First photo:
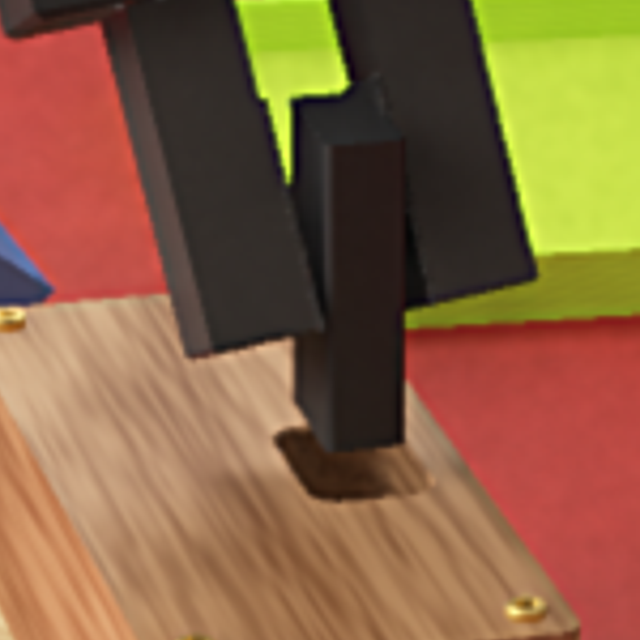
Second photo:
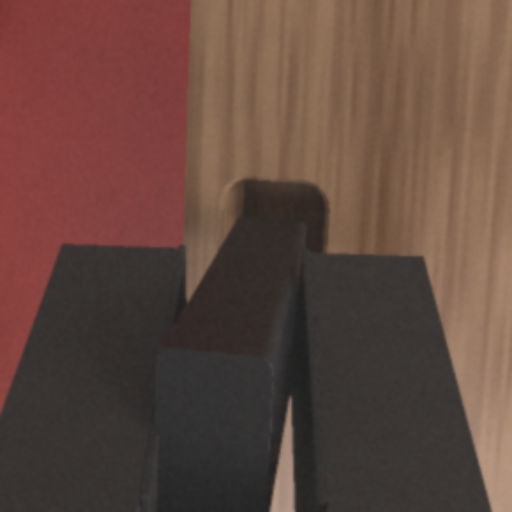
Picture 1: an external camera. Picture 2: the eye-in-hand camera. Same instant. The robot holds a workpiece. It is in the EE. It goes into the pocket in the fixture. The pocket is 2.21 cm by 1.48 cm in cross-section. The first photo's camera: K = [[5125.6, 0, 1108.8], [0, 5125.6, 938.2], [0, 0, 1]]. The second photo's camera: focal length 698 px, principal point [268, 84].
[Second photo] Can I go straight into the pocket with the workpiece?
Yes. It's lined up and straight, so push it straight in.
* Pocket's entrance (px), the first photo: [352, 460]
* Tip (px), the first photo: [348, 422]
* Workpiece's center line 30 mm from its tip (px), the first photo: [346, 190]
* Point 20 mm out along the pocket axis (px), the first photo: [351, 307]
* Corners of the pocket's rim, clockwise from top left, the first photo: [270, 430], [386, 419], [436, 490], [317, 503]
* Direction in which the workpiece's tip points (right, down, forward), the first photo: [-0.07, 0.87, 0.49]
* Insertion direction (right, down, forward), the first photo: [-0.07, 0.87, 0.49]
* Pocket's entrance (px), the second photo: [271, 256]
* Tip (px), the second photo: [268, 277]
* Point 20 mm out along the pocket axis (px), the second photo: [251, 314]
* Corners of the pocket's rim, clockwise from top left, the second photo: [224, 178], [326, 185], [318, 334], [218, 325]
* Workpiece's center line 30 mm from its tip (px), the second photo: [229, 392]
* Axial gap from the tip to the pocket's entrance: 4.4 mm
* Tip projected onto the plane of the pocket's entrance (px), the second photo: [271, 266]
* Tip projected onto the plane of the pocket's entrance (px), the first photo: [348, 455]
